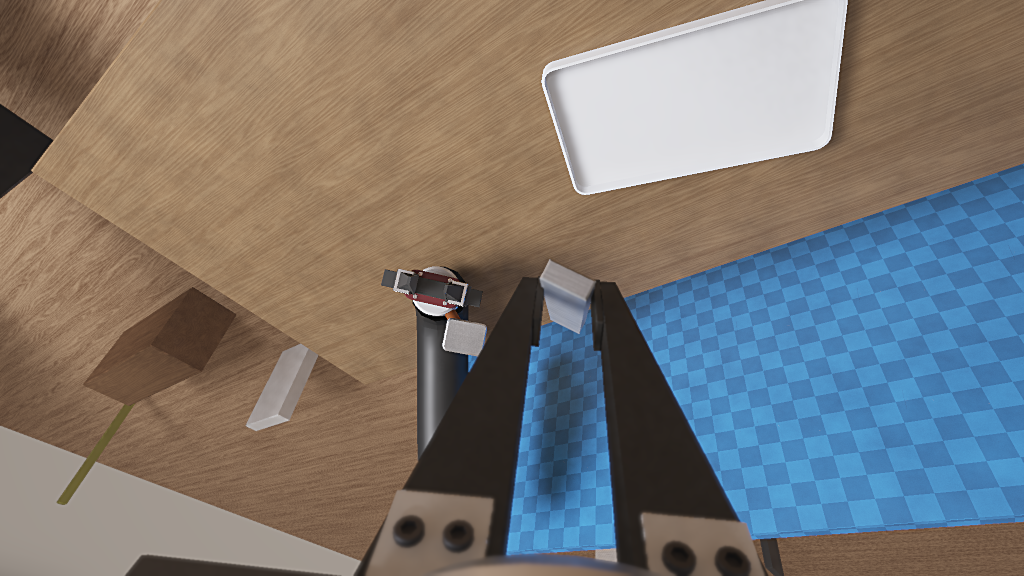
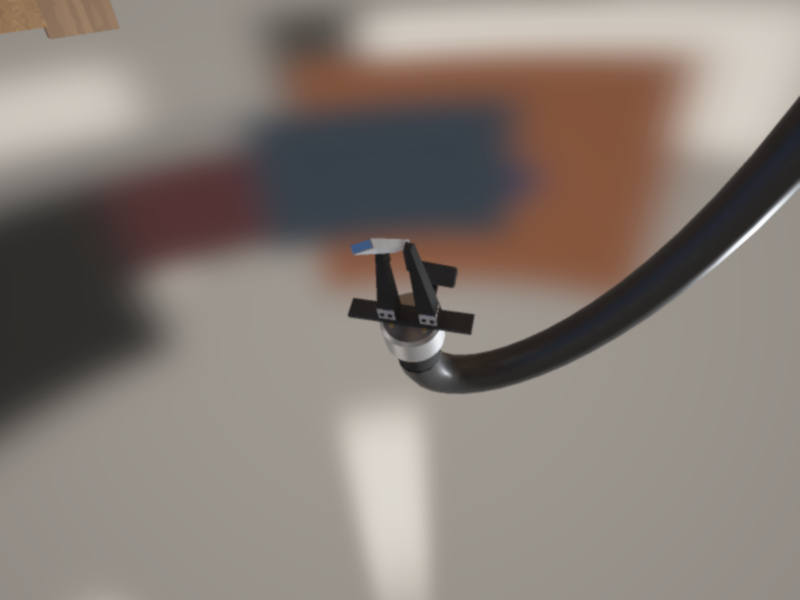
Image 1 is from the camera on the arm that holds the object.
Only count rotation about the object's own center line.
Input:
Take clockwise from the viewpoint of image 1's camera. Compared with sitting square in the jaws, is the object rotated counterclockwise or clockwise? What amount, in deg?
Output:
23 degrees clockwise
